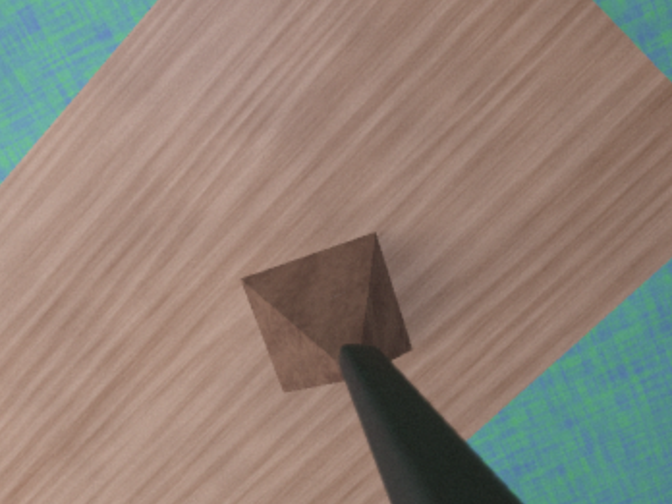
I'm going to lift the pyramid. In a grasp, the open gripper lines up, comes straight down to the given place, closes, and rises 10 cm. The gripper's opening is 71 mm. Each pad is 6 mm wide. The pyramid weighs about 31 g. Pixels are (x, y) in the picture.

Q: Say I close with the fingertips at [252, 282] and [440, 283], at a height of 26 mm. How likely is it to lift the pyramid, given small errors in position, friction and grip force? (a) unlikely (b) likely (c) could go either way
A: a
